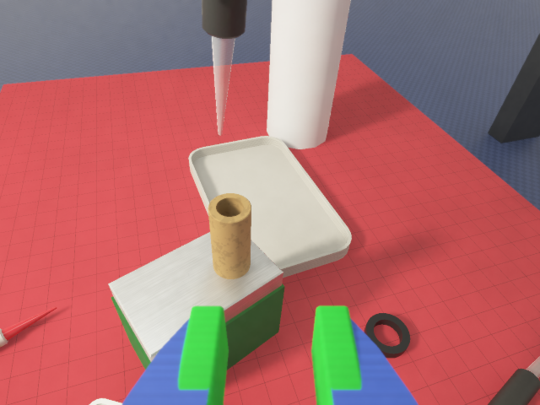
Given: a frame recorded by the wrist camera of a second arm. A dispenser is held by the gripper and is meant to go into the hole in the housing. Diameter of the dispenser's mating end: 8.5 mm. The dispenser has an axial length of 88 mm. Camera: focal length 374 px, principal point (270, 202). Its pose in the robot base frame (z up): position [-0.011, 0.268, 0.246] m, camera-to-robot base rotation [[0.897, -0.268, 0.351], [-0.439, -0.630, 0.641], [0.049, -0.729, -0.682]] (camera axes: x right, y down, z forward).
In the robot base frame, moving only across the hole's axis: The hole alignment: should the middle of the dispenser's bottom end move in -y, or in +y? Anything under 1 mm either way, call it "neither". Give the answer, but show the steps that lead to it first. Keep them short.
Move right ≈ 3.2 mm, along [0.94, -0.34, 0.00]
Move away from the camera ≈ -3.5 mm, along [0.34, 0.94, 0.00]
y: 3.2 × -0.34 + -3.5 × 0.94 = -4.4 mm
Answer: -y

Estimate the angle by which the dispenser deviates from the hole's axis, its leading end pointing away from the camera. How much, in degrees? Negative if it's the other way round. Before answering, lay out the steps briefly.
Leading end at (220, 134)
50 mm back along its center line: (224, 12)
If it were straight, that would be at (213, 8)
The difference has a component of 2.9 px toward the camera
At about 0.93 px/mm, that's 2.9 / 0.93 = 3.1 mm
Its tail end leans asin(3.1 / 50) = 4° that way, so its leading end points away from the camera
Answer: +4

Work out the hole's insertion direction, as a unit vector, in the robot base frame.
[0.00, 0.00, -1.00]

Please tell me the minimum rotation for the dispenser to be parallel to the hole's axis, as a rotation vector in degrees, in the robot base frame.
[-5, -2, 0]

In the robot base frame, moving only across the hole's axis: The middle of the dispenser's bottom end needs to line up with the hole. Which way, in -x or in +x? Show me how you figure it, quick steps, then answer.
Move right ≈ 3.2 mm, along [0.94, -0.34, 0.00]
Move away from the camera ≈ -3.5 mm, along [0.34, 0.94, 0.00]
x: 3.2 × 0.94 + -3.5 × 0.34 = 1.8 mm
Answer: +x

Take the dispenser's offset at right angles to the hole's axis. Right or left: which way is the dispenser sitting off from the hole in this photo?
left

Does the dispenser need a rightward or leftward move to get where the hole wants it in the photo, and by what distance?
Rightward, 3.2 mm

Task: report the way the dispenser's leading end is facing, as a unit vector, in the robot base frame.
[-0.04, 0.08, -1.00]

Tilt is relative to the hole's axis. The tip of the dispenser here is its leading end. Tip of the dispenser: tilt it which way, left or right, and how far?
4° to the right

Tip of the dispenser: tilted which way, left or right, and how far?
4° to the left

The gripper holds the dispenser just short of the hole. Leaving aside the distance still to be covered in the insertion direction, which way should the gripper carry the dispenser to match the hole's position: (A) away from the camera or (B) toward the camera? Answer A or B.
B

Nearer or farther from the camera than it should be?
farther
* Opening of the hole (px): (229, 207)
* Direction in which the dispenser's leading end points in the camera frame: [-0.12, 0.69, 0.72]
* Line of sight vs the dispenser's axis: 54°
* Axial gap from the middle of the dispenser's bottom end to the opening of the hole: 40.4 mm
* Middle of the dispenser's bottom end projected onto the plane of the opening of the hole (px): (223, 202)
